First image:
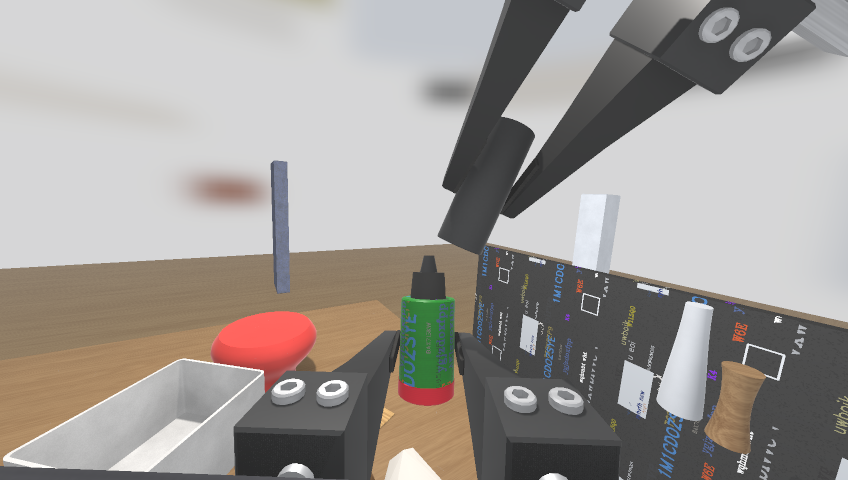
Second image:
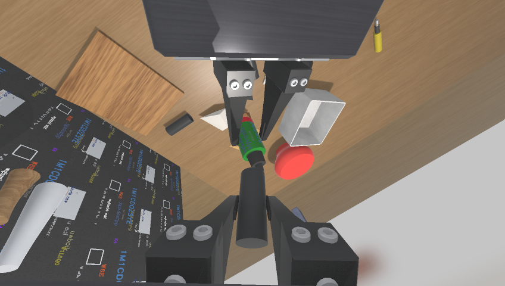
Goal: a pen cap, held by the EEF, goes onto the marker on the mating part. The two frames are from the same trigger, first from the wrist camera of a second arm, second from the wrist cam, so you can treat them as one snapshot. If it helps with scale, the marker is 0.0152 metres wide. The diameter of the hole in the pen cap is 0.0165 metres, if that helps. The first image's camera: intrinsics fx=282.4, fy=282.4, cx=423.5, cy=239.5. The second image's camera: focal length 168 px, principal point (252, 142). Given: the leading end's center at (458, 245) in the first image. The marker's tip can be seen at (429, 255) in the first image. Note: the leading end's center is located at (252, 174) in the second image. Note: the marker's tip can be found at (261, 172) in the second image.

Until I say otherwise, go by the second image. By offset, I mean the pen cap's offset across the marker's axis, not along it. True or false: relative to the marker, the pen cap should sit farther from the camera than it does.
True

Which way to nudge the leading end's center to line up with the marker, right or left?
right

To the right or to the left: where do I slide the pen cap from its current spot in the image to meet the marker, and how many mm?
To the right, 7.7 mm

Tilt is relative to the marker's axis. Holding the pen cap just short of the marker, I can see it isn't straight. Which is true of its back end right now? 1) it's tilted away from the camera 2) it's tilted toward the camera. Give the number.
2

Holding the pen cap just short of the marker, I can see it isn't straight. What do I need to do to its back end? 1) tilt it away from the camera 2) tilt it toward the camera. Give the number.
1

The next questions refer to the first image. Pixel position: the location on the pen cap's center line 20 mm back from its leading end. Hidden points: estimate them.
(479, 199)

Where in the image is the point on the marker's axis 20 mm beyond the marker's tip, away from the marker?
(430, 210)

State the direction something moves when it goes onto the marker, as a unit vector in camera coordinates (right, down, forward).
[-0.02, 1.00, -0.10]

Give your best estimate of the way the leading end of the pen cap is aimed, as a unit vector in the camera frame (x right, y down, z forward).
[-0.40, 0.91, 0.09]

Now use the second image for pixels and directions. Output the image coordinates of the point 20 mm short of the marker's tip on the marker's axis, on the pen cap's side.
(270, 193)

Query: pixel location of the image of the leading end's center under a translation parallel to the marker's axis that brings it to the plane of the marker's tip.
(251, 170)

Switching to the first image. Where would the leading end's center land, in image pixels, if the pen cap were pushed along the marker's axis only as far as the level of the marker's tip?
(458, 255)
